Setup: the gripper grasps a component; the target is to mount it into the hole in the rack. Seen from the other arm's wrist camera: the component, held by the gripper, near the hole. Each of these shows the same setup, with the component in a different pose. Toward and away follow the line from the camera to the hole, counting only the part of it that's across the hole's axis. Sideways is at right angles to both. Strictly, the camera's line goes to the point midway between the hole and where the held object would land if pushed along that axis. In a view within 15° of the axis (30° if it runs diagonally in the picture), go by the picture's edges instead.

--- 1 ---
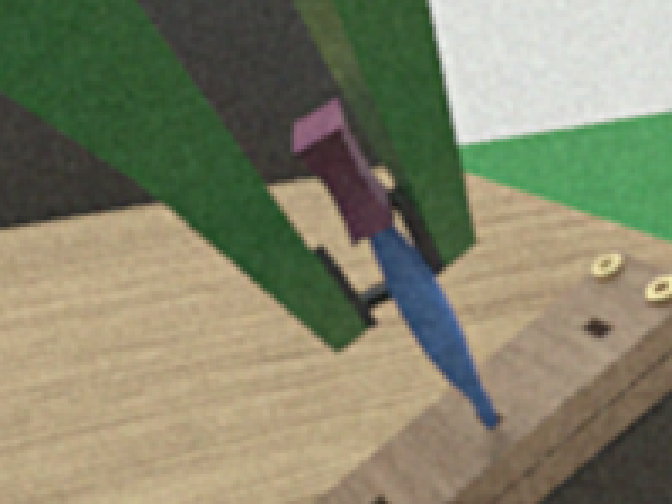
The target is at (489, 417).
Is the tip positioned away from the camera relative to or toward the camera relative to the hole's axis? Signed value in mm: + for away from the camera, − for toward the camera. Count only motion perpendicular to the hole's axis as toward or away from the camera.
-2.4
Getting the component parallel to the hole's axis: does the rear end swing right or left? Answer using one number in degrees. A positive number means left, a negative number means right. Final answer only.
+3.7
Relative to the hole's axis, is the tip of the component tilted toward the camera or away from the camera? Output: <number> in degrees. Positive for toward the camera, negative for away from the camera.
-2.1
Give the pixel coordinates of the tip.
(490, 417)

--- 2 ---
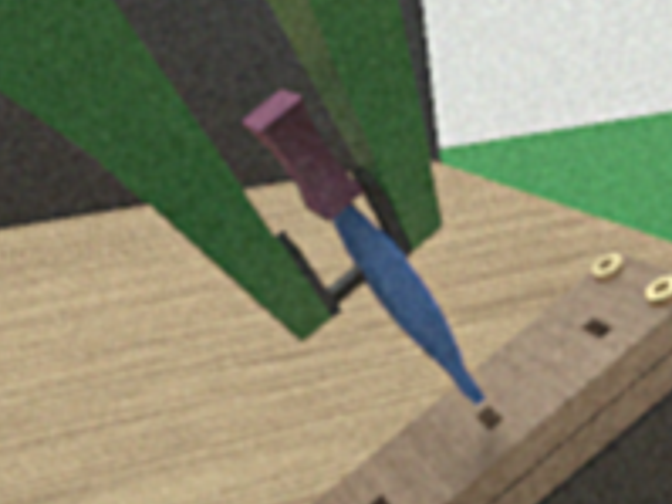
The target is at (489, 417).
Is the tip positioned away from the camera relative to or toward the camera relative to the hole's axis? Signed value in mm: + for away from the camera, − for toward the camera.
0.0
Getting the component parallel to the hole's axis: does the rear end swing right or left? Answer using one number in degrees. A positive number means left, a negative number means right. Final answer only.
0.0
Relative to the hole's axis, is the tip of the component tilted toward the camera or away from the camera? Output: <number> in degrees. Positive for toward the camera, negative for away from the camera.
0.0
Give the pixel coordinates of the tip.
(474, 396)

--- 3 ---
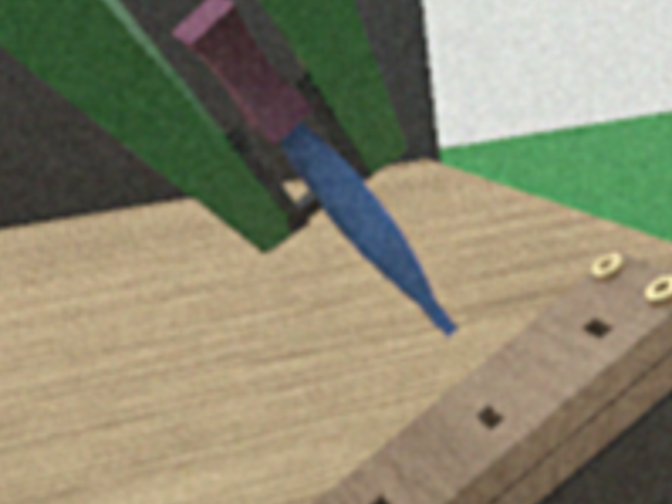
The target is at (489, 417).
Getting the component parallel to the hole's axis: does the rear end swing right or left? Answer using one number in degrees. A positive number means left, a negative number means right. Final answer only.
-3.3
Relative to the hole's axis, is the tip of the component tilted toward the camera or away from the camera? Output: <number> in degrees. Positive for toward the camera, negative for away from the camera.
-5.0
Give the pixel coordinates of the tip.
(446, 326)

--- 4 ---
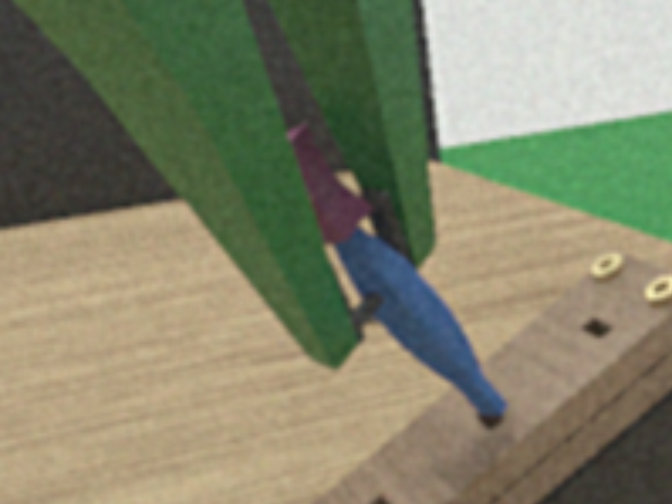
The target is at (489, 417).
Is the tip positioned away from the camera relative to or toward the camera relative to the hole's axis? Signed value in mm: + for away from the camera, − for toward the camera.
+0.1
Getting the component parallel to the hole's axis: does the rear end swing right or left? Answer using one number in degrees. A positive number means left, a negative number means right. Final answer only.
-4.9
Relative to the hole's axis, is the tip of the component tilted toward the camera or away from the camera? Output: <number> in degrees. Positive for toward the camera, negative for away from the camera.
+4.5
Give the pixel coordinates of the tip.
(494, 410)

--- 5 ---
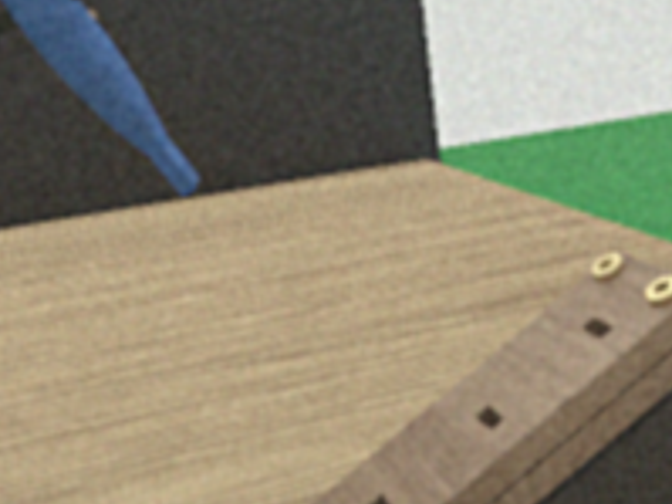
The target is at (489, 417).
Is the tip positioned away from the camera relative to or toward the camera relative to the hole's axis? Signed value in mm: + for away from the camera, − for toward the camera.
+17.3
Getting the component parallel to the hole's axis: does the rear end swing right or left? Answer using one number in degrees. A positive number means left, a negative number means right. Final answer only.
0.0
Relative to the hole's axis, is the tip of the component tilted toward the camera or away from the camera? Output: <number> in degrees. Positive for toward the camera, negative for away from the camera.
0.0
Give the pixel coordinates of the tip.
(190, 186)

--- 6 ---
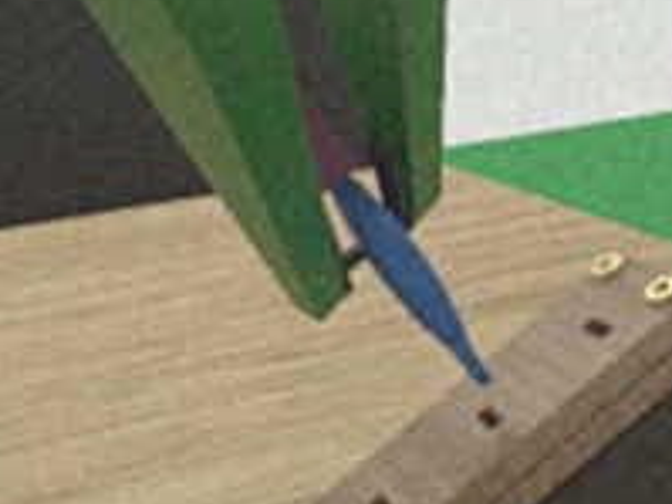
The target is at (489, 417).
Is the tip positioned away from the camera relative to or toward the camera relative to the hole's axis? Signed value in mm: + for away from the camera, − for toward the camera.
-1.9
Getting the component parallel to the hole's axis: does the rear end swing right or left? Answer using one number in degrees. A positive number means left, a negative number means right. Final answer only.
-1.0
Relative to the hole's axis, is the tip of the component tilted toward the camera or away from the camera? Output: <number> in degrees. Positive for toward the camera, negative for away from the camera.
+3.6
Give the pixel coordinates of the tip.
(482, 379)

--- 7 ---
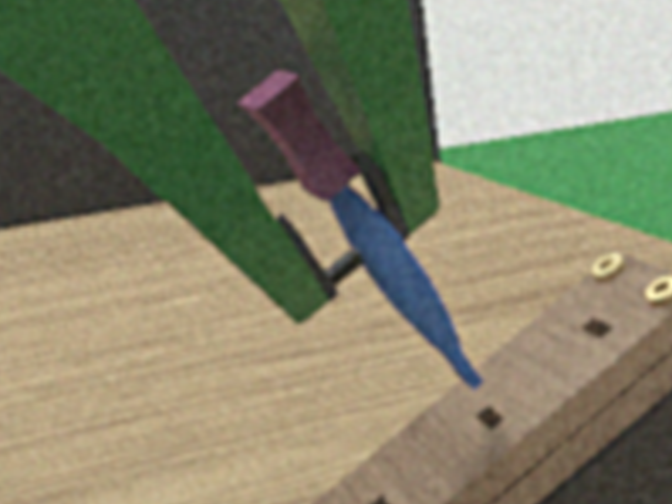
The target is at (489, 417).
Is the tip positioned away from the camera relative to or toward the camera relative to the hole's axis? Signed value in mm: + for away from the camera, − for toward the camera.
+1.5
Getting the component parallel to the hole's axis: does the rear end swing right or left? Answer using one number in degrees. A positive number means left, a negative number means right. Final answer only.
0.0
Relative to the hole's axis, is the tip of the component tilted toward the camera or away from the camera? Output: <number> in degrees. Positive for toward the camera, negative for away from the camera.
0.0
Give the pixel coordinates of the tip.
(472, 381)

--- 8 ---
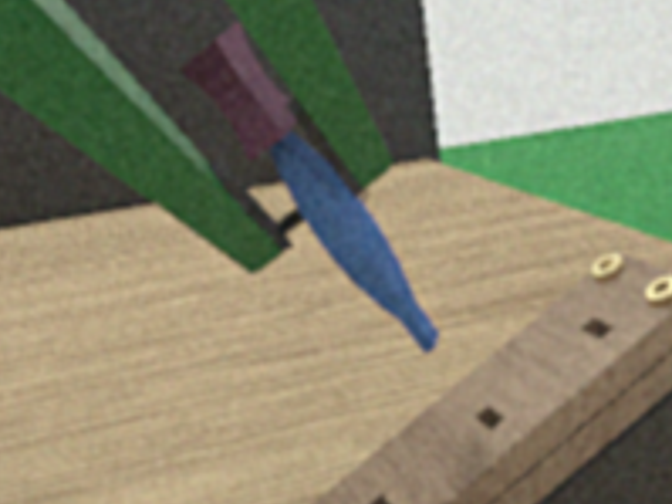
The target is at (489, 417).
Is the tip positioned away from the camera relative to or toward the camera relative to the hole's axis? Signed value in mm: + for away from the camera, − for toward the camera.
+7.9
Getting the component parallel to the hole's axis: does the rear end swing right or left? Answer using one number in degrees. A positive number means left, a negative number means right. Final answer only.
-1.4
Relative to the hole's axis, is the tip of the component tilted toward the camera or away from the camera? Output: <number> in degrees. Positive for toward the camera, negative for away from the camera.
+6.9
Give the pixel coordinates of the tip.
(432, 343)
